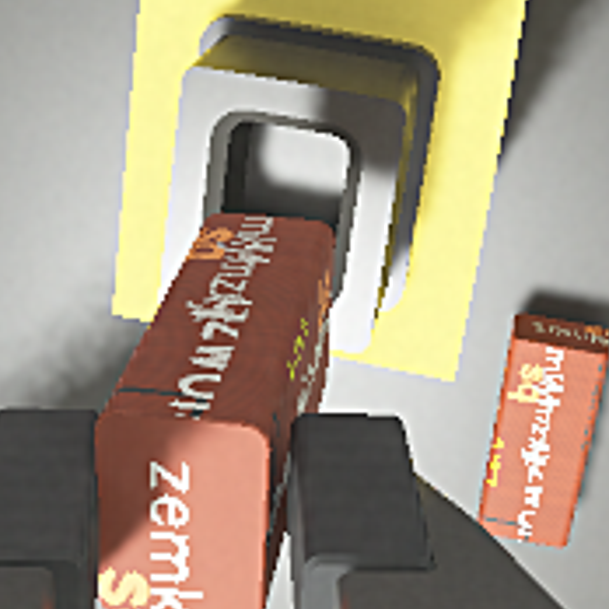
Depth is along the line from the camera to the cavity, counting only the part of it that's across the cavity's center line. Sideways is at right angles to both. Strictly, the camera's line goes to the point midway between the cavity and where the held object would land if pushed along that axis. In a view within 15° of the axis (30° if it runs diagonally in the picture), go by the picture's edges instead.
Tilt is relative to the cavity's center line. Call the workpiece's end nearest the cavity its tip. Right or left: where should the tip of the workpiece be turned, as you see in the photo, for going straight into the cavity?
right

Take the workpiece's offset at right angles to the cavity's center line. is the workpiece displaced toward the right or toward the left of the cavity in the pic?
toward the right

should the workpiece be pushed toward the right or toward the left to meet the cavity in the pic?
toward the left

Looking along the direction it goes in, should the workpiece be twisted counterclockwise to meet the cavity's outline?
No.
